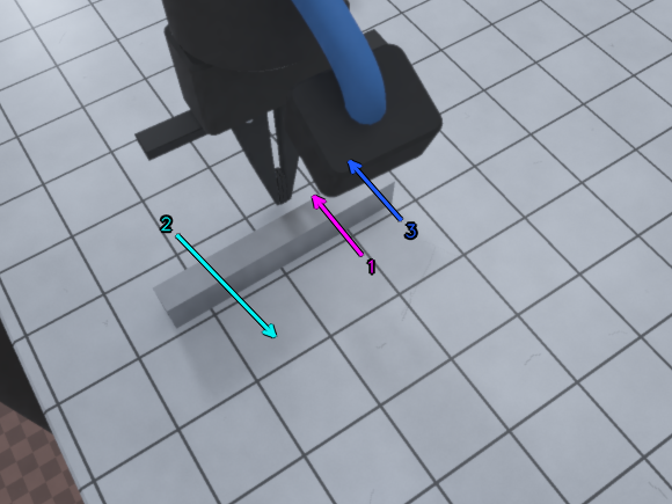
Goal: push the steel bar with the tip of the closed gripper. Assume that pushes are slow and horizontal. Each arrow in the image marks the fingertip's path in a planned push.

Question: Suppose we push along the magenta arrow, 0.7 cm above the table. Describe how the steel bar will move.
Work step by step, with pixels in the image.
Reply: The push goes from (361, 254) to (314, 197).
In the image, it goes mostly up.
The center of mass is at (280, 242). Projected to the push's height, it's at (281, 246).
The push's line passes right of the center of mass.
Pushing up, right of the center of mass, turns it counterclockwise.
Answer: It slides, and turns counterclockwise by about 20° (seen from above).
